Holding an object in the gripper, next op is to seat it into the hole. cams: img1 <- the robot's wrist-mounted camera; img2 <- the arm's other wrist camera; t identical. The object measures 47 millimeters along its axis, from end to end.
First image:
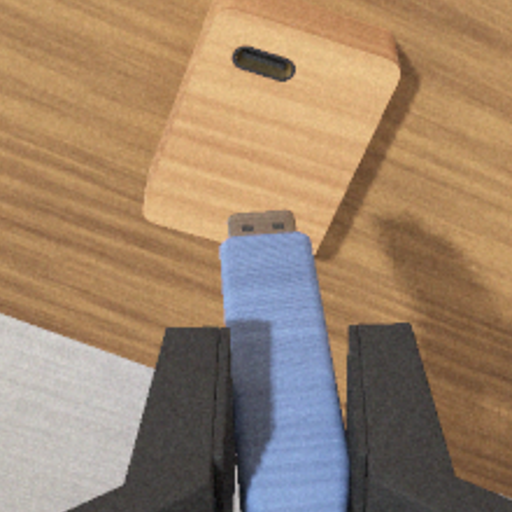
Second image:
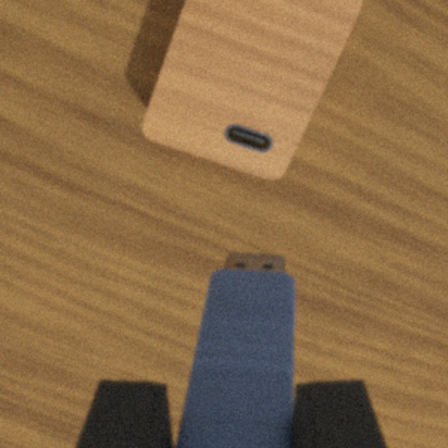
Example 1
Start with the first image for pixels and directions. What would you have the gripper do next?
Tilt the object's back end 5 degrees to the left, pivoting on its tip. Twist it 21 degrees clockwise, as seen from its back end. Then push it straight in.

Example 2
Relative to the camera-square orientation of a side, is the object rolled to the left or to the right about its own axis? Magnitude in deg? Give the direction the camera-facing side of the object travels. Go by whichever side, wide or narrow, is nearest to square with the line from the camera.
Right, 5 degrees

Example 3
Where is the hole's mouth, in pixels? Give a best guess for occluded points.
x=263, y=63

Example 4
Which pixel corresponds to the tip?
x=260, y=218

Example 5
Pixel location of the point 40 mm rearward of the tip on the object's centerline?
x=295, y=483

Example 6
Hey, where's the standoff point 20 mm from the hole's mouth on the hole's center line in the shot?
x=262, y=136

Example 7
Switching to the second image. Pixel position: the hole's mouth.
x=248, y=138

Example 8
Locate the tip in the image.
x=255, y=259

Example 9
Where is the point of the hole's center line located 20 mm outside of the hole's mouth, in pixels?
x=252, y=191

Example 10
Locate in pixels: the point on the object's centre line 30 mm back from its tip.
x=236, y=432

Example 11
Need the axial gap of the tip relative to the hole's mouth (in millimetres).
38.4 mm

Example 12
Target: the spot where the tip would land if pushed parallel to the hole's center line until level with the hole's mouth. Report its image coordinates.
x=248, y=138

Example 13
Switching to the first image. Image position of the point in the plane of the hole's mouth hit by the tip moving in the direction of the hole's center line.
x=264, y=63

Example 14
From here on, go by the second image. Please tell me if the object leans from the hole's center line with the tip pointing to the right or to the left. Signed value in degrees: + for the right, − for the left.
5
